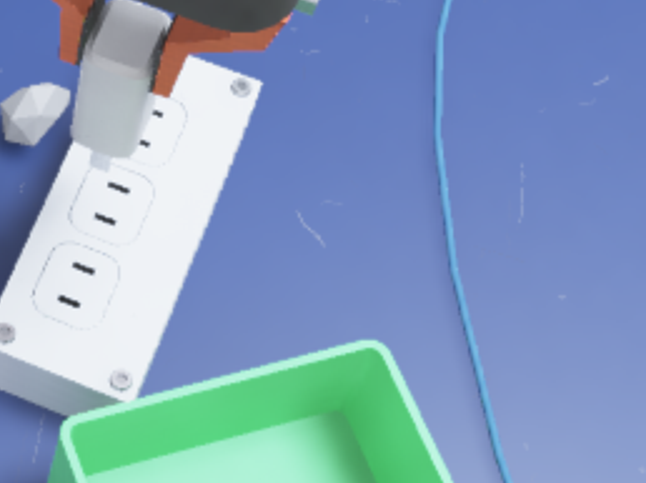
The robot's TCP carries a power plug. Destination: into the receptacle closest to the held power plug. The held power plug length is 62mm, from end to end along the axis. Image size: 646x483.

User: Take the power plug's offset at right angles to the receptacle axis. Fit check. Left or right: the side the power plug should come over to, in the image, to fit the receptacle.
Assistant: Right
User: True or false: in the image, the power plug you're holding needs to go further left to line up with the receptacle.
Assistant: False
